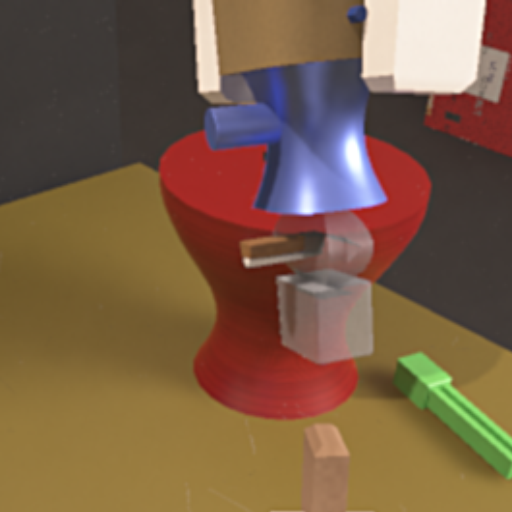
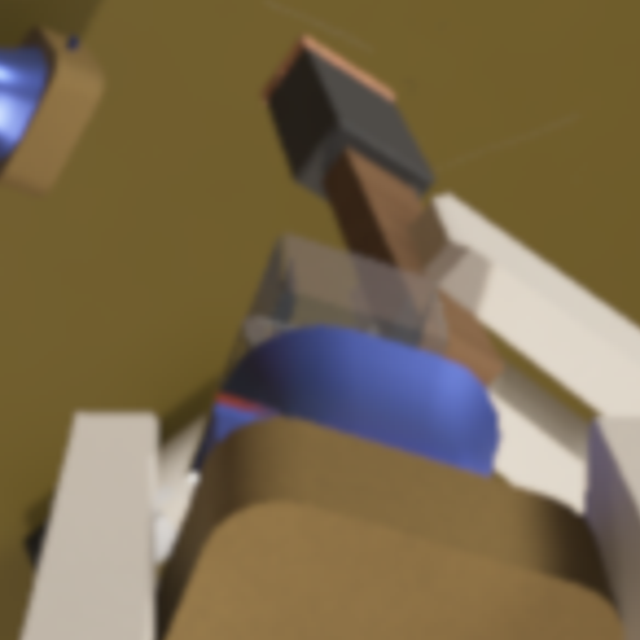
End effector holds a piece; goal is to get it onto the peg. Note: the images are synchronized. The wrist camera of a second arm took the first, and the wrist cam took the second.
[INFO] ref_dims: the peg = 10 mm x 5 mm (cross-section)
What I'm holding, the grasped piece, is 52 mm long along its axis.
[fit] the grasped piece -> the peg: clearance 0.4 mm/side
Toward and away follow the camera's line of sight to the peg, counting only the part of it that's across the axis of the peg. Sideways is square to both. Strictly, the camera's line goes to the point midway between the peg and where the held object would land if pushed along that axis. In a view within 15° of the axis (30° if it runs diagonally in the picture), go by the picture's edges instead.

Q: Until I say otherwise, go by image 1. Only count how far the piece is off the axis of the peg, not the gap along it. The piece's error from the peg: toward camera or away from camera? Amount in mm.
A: Away from camera, 16 mm.
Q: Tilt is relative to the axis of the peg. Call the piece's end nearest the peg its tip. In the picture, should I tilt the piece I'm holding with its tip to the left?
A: Yes
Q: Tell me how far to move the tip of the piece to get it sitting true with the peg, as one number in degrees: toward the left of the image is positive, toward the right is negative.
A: 6°
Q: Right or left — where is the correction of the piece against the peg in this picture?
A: Right
